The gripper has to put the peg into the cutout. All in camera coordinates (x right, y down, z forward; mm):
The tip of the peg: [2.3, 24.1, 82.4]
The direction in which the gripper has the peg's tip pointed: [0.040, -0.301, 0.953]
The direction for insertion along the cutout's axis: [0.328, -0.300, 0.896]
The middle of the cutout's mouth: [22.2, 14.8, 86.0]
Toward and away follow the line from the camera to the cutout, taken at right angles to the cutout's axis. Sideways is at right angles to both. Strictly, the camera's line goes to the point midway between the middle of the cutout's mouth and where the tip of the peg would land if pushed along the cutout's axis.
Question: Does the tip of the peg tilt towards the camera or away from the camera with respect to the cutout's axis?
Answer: away

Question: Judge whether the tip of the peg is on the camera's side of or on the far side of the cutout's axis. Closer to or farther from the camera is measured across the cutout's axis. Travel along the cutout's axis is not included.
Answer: far side

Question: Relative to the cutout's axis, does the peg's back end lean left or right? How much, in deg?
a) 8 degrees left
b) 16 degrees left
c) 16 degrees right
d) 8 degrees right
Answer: c

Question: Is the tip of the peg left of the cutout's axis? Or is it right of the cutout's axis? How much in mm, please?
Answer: 14.1 mm left
